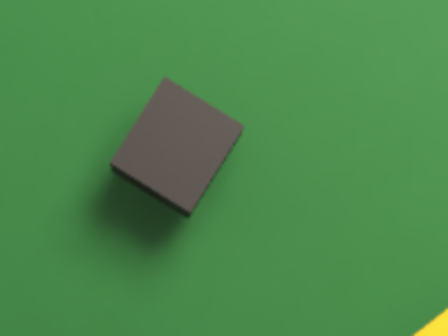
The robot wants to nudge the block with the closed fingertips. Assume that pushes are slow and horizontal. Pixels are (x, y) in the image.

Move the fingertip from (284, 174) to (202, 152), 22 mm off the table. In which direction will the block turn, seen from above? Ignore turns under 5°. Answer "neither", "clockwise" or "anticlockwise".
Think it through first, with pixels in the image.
In the image, it goes mostly left.
The center of mass is at (176, 148).
The push's line passes through the center of mass.
Pushing left, through the center of mass, slides it with almost no turn.
Answer: neither
